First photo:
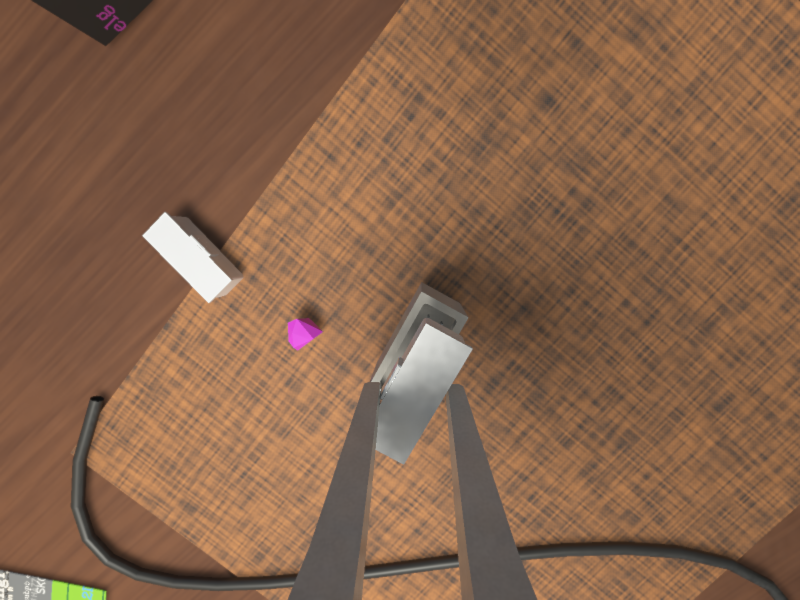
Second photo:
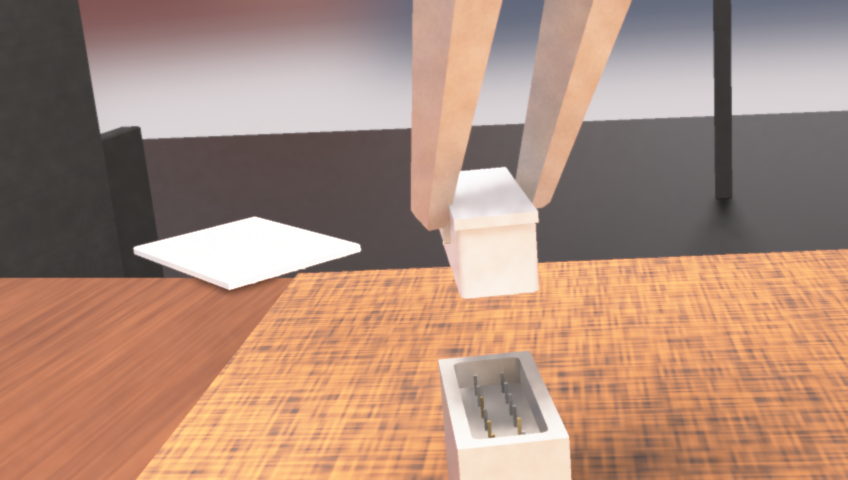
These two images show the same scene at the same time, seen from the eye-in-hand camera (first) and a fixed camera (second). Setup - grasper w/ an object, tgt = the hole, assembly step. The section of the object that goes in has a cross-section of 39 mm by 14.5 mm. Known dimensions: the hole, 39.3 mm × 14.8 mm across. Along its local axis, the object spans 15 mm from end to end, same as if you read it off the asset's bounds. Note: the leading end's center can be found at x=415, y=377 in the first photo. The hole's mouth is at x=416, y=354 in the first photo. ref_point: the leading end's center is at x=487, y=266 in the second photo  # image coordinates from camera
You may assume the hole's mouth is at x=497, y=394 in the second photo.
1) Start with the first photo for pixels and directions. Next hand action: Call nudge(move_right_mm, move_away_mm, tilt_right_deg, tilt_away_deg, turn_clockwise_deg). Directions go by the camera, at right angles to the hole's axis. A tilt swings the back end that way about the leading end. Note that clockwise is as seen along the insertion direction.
nudge(0.1, 0.1, 0, 0, 0)
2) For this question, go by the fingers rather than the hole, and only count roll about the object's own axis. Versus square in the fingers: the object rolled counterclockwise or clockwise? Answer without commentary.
clockwise
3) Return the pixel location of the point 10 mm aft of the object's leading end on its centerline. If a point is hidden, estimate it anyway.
x=414, y=389
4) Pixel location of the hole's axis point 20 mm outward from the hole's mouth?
x=416, y=370
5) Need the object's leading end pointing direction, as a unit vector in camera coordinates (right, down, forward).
[0.04, -0.15, 0.99]
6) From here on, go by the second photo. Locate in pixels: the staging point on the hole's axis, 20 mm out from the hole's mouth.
x=490, y=303
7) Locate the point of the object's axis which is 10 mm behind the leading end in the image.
x=484, y=217
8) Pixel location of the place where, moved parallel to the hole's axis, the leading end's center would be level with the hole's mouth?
x=496, y=394
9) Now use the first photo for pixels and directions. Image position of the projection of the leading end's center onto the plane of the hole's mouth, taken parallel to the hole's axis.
x=416, y=354
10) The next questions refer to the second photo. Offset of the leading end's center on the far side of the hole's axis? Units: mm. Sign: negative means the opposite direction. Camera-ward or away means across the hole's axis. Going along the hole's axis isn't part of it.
0.0
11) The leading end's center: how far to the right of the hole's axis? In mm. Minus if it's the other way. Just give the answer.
-0.1
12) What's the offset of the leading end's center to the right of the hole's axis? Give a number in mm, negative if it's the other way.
-0.1
